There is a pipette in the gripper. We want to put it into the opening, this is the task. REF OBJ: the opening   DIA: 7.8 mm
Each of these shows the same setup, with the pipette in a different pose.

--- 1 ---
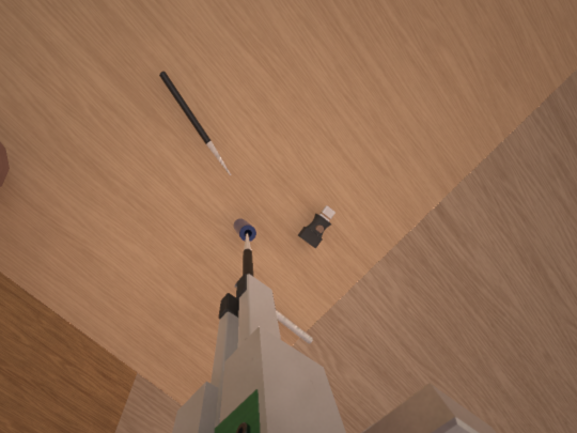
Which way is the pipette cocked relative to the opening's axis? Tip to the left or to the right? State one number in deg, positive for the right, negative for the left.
8
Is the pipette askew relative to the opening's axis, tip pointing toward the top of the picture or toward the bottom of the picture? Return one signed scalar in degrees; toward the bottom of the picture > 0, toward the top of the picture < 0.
-10
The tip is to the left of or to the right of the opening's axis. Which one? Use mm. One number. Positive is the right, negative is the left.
-2
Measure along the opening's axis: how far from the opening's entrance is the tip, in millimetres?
Hard to tell from nearly end-on: about 6 to 32 mm. A side view would settle it.

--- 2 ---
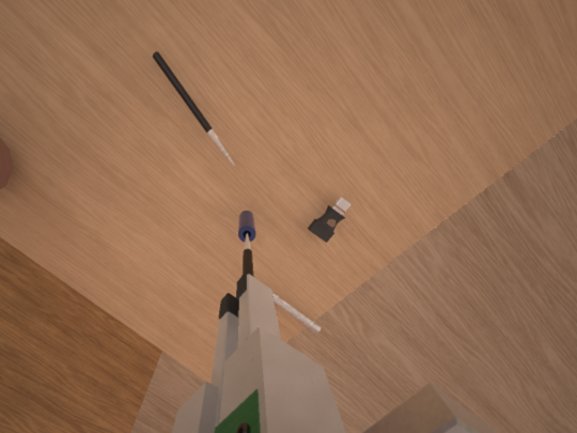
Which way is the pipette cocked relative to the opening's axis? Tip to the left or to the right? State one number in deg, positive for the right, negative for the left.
0
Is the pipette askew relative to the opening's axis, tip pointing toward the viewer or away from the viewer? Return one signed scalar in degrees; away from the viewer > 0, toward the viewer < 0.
0
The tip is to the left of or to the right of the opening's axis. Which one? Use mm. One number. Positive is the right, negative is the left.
0
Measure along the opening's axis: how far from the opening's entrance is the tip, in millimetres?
Hard to tell at this size: about 0 to 21 mm. A closer look would help.

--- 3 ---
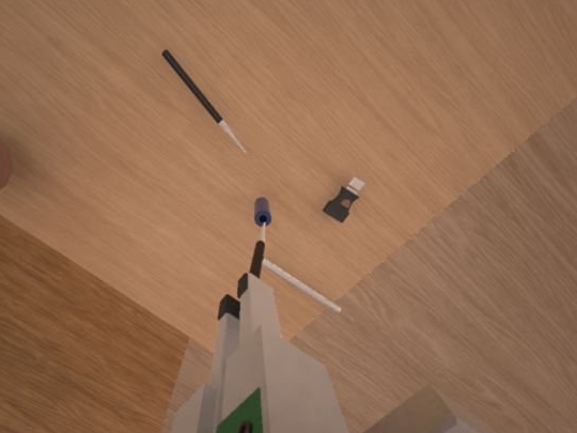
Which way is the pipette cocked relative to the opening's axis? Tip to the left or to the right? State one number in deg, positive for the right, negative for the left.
7
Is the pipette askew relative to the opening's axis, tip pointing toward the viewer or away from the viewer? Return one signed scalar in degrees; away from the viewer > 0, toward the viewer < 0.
-4
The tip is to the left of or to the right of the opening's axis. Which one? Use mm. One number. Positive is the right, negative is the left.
1
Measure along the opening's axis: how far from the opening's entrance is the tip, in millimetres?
Hard to tell at this size: about 11 to 37 mm. A closer look would help.

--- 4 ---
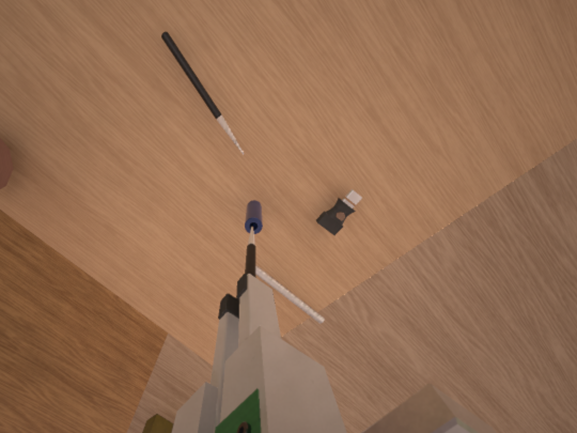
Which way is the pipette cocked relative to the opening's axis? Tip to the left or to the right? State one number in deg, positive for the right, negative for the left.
0
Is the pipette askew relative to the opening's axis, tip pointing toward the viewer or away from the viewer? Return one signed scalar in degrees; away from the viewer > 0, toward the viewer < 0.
0
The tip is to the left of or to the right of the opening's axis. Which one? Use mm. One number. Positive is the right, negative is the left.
-1
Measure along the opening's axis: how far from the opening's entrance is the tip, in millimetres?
Hard to tell at this size: about 0 to 22 mm. A closer look would help.
